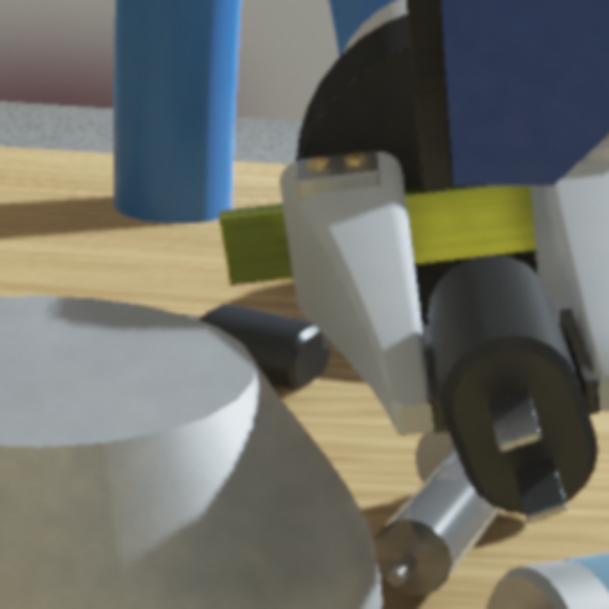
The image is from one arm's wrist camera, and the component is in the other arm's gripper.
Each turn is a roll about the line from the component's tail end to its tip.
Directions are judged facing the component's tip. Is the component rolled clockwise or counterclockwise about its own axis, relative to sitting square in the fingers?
Counterclockwise
